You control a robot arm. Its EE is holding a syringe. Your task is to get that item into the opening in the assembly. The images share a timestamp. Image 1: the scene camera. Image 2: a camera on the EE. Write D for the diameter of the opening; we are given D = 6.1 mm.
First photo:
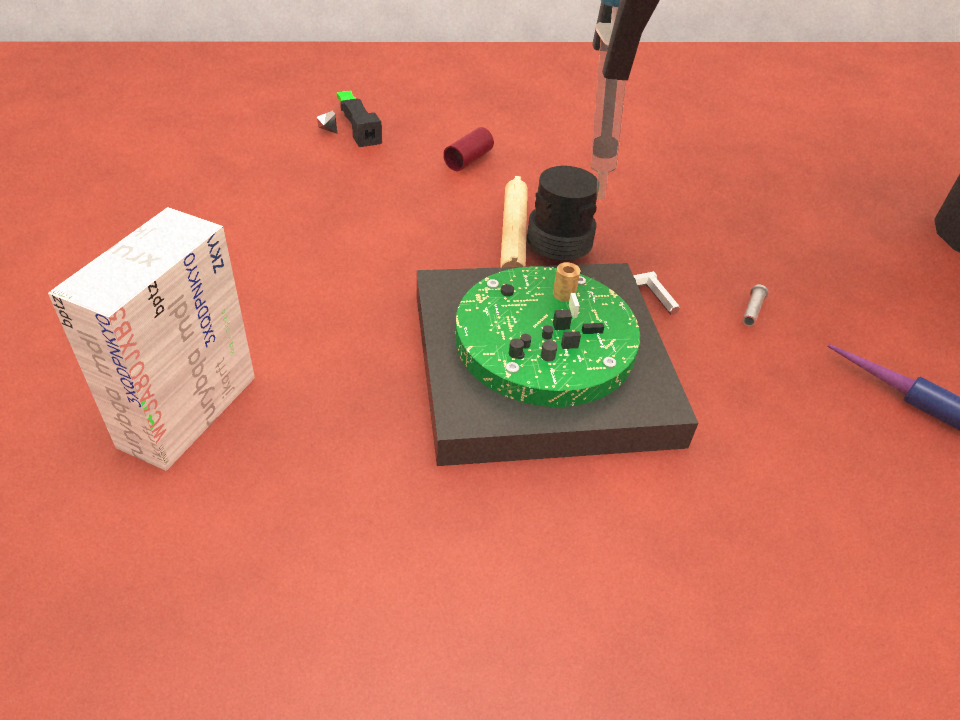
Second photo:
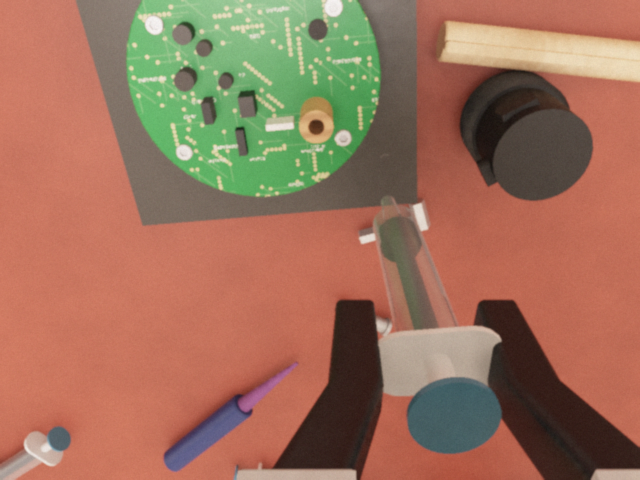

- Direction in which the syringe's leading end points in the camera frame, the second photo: [0.00, -0.43, 0.90]
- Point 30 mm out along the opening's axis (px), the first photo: (577, 222)
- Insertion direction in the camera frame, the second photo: [0.00, -0.51, 0.86]
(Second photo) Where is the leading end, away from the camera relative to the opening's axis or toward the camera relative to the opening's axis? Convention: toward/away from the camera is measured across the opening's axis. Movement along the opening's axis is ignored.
Away
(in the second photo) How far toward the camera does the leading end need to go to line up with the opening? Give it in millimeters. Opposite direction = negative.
19.1
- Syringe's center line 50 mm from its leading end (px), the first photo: (609, 108)
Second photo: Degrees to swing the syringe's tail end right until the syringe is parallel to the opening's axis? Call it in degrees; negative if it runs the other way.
-1
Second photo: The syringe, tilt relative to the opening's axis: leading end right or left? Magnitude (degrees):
Left, 1°
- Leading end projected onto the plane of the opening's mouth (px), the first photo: (591, 243)
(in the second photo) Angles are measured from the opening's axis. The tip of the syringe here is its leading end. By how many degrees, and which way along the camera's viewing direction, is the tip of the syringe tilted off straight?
5° away from the camera
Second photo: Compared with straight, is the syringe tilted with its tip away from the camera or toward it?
It's tilted with its tip away from the camera.
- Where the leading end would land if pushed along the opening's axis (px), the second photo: (379, 167)
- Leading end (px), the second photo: (387, 202)
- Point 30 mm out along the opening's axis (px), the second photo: (315, 158)
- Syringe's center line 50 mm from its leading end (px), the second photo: (409, 274)
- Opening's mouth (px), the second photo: (316, 127)
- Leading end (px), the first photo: (600, 197)
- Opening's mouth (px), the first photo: (568, 269)
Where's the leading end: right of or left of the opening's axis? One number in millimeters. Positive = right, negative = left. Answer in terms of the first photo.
9.4
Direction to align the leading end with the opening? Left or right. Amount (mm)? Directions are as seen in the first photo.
Left, 9.4 mm
